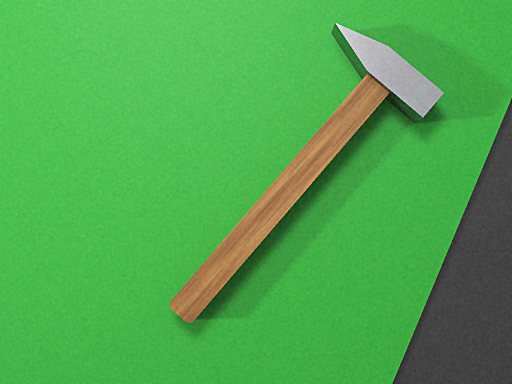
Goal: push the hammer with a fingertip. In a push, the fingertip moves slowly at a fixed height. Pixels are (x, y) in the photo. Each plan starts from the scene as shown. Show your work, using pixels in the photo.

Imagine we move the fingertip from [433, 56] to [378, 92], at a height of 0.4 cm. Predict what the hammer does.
Center of mass: [375, 92]
Looking along the push, its line passes 0.1 cm left of the center of mass.
That leaves almost no lever to turn it.
Answer: It slides along with almost no turn.

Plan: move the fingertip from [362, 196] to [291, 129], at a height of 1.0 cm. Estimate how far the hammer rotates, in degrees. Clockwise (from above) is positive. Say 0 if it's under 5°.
Center of mass: [375, 92]
Looking along the push, its line passes 5.6 cm left of the center of mass.
Pushing on the left turns it clockwise.
Answer: 31

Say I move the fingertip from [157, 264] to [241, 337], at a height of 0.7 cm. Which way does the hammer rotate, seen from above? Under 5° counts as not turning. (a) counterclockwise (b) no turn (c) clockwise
Center of mass: [375, 92]
Looking along the push, its line passes 17.7 cm right of the center of mass.
Pushing on the right turns it counterclockwise.
Answer: a
